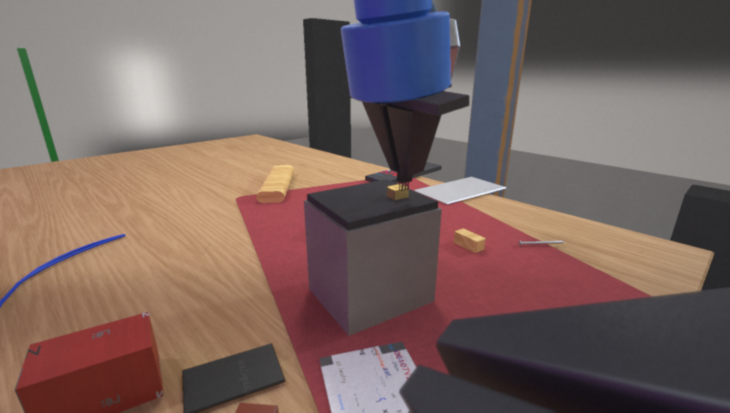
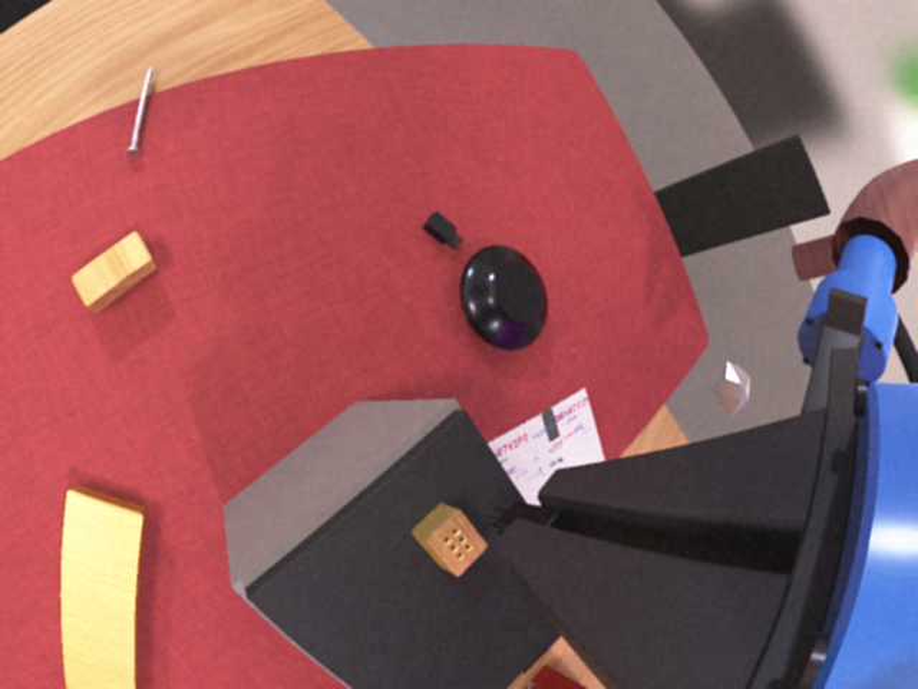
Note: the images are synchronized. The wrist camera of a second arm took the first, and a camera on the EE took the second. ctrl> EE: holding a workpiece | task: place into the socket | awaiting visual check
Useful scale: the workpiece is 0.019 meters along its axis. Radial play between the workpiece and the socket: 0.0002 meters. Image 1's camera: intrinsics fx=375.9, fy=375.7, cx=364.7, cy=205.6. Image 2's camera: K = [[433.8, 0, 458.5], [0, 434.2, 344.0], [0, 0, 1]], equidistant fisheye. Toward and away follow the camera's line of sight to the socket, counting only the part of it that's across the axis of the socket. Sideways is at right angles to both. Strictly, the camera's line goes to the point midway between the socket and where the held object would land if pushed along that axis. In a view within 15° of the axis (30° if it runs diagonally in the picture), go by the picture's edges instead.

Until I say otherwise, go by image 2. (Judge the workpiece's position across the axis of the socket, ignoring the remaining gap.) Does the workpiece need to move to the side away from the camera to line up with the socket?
No
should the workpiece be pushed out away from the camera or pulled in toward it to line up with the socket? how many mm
pulled in toward the camera, 6.1 mm
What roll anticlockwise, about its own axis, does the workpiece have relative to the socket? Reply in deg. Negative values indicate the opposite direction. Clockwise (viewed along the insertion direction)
0
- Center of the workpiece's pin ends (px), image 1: (403, 189)
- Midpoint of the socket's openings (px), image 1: (398, 187)
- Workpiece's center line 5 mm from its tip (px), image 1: (404, 182)
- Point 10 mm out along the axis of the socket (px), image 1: (398, 173)
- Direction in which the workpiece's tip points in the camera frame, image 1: [-0.03, 0.92, 0.39]
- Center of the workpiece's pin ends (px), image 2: (497, 520)
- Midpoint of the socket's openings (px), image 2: (458, 543)
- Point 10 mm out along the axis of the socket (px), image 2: (485, 556)
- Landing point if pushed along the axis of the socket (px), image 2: (493, 519)
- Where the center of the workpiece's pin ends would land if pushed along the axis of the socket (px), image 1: (403, 191)
